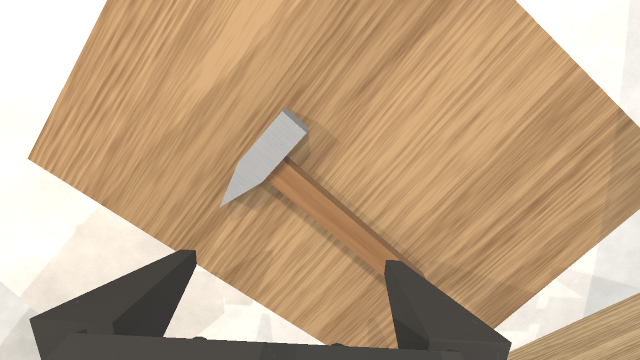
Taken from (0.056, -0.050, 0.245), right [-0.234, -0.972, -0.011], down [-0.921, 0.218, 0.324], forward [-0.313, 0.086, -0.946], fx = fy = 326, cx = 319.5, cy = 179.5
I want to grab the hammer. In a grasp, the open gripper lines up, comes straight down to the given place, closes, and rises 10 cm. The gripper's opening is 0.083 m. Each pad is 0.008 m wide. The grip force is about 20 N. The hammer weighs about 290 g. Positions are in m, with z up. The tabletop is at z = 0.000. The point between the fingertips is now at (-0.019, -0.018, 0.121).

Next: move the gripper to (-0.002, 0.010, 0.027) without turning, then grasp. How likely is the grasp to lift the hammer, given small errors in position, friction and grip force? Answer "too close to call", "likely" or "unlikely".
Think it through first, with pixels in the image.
Open fingertips: (200, 170) and (318, 176)
Their height above the table: 0.027 m
Way in: clear.
Between the pads: nothing. They close 0.005 m short of it.
Answer: unlikely

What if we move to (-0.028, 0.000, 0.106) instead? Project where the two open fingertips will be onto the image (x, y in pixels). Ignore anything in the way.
(181, 262) and (347, 271)

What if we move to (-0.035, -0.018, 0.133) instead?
(199, 303) and (396, 313)

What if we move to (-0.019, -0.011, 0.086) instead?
(209, 223) and (361, 231)

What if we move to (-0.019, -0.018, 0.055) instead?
(235, 199) and (366, 206)
